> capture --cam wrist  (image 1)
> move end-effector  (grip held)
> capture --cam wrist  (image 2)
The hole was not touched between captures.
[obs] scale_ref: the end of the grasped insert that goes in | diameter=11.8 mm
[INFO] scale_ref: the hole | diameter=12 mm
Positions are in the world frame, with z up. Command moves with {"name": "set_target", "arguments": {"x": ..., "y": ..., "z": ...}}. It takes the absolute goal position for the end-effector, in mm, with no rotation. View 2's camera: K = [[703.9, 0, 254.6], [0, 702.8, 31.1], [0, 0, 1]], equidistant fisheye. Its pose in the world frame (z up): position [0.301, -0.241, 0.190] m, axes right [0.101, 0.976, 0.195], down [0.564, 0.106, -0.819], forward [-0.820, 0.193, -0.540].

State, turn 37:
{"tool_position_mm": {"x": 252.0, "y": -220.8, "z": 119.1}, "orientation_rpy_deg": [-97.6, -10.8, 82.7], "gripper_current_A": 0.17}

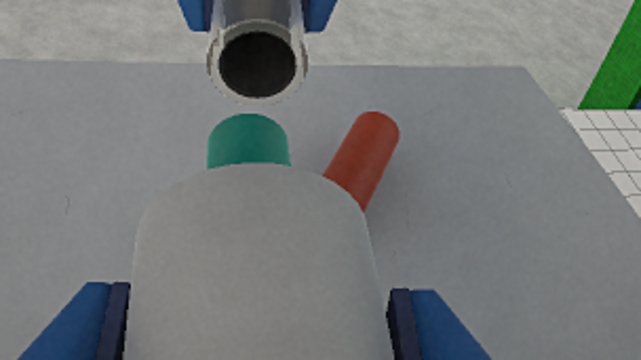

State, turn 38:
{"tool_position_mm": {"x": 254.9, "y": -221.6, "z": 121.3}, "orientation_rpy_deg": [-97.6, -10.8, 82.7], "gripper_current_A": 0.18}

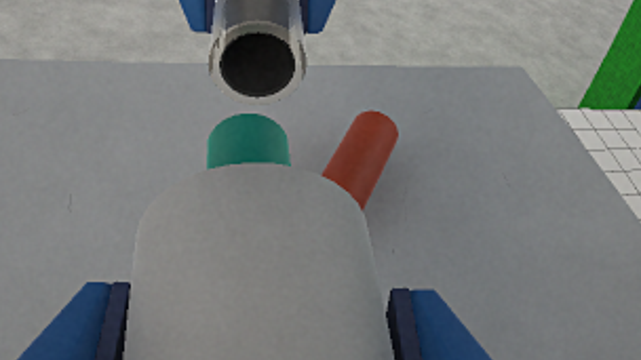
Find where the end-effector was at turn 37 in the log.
{"x": 252.0, "y": -220.8, "z": 119.1}
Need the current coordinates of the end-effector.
{"x": 254.9, "y": -221.6, "z": 121.3}
